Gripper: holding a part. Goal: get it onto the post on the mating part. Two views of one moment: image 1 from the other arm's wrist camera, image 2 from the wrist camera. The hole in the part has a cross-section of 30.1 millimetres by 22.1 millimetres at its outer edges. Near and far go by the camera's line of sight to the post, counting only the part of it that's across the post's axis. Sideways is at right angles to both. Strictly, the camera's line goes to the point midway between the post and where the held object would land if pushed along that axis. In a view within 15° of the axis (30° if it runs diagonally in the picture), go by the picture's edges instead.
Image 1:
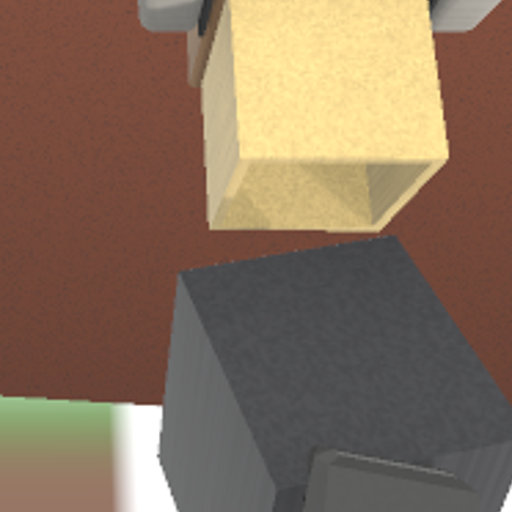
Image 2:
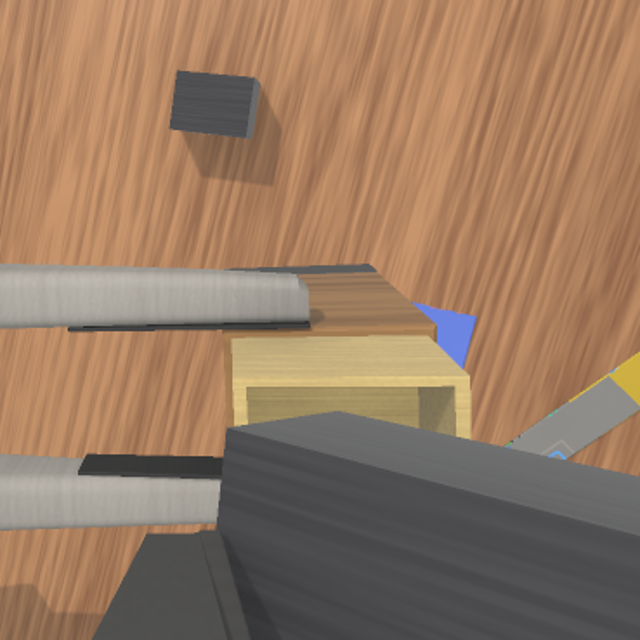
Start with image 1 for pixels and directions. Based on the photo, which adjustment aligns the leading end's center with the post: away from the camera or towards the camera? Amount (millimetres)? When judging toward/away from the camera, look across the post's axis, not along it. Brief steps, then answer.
Image 1: leading end at [268, 349], post at [316, 197]
Image 2: leading end at [479, 562], post at [350, 456]
Let g be the gap along the axis, d the offset away from image 1's camera, and s the offset to the right in image 1
s ≈ -6.8 mm
In image 1 it looks 17.6 mm out along the axis: 0.96 g + 0.27 d + 0.01 s = 17.6
In image 2 it looks 8.8 mm across the axis (right is positive): 0.99 d + 0.12 s = 8.8
Solving: g = 15.7 mm, d = 9.7 mm
Answer: Towards, 9.7 mm
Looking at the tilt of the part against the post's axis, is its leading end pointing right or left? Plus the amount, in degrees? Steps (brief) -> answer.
Leading end at [268, 349]
10 mm back along its center line: [303, 418]
If it were straight, that would be at [274, 437]
The difference has a component of 30.1 px right
At about 8.98 px/mm, that's 30.1 / 8.98 = 3.4 mm
Its back end leans asin(3.4 / 10) = 20° that way, so its leading end points left
Answer: Left, 20 degrees
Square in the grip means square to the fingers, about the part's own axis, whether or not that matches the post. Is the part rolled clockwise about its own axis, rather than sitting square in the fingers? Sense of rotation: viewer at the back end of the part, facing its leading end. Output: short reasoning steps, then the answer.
Across its leading end, its midline runs from [166, 368] to [367, 331]
Square in the fingers, that would run from [166, 380] to [369, 319]
So it's rolled about 10° clockwise
Answer: Yes
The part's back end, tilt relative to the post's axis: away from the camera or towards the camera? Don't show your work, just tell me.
Towards
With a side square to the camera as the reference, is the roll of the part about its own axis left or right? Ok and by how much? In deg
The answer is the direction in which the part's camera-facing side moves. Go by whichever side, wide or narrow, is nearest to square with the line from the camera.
Right, 24 degrees
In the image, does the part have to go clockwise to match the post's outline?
No.
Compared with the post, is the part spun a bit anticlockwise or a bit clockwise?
clockwise
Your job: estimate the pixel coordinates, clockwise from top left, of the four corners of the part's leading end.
[177, 269], [393, 232], [345, 417], [156, 454]
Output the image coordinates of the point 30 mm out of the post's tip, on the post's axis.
[341, 472]
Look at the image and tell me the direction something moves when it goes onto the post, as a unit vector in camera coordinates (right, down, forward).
[0.01, -0.92, 0.40]
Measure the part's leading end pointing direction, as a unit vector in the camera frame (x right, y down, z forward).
[-0.22, -0.58, 0.79]
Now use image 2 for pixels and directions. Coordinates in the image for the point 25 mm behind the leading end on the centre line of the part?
[403, 627]
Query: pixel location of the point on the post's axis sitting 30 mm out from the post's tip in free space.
[403, 595]
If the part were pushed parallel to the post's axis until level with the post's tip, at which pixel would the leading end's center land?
[438, 493]
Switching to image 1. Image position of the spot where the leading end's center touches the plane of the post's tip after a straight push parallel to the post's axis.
[260, 222]
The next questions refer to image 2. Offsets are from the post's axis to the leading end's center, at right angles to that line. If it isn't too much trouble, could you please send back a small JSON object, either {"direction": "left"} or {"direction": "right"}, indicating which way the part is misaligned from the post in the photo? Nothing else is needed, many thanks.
{"direction": "right"}
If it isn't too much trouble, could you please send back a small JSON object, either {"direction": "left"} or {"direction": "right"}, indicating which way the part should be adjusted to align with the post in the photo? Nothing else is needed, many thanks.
{"direction": "left"}
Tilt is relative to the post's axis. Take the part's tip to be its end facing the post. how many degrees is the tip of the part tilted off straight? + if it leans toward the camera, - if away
-27°
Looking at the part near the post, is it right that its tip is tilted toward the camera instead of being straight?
No
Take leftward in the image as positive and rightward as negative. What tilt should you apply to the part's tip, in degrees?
21°
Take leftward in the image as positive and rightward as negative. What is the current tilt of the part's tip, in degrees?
-21°
